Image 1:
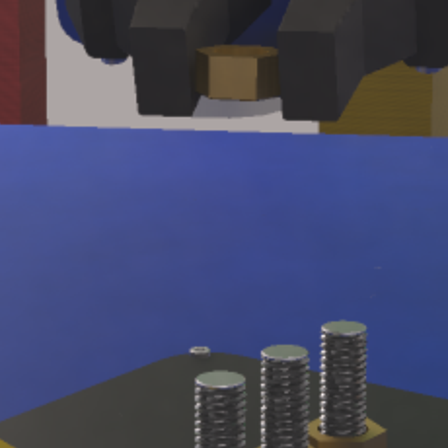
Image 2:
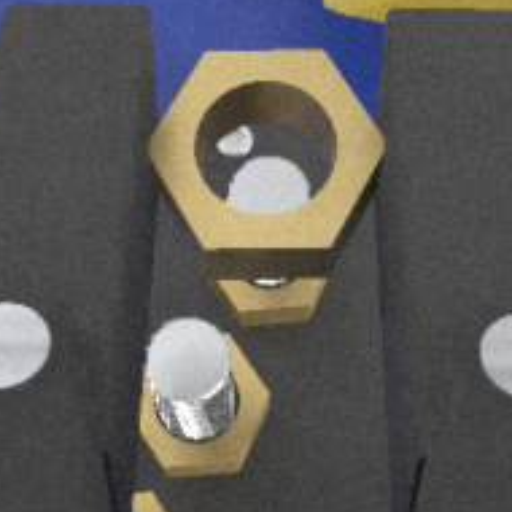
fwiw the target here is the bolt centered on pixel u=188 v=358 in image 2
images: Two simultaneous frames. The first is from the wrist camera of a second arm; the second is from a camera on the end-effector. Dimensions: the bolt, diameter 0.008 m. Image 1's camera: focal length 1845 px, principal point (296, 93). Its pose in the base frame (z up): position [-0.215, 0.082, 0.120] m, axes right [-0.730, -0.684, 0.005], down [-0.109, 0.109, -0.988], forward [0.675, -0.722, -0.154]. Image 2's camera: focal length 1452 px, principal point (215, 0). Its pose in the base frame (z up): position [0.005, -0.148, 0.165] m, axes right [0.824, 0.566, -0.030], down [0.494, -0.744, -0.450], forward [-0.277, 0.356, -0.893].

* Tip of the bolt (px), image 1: (285, 351)
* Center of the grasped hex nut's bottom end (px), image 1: (240, 94)
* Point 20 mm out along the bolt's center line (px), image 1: (285, 229)
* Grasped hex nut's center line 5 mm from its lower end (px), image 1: (240, 62)
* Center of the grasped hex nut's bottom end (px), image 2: (267, 184)
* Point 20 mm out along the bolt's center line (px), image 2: (176, 299)
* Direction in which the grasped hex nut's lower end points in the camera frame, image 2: [0.05, 0.46, 0.89]
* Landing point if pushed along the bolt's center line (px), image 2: (266, 340)
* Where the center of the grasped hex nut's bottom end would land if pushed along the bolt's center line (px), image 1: (239, 352)
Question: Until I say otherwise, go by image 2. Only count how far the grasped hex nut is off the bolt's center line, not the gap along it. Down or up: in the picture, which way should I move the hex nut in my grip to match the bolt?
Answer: down
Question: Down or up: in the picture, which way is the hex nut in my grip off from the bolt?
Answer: up
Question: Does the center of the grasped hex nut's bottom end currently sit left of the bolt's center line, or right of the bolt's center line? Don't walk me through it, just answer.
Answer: Right
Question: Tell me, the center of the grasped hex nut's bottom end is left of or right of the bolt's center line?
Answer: Right
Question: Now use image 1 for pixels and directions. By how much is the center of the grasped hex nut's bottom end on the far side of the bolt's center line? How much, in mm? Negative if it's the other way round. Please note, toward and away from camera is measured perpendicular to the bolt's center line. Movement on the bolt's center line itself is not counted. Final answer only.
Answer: -0.4
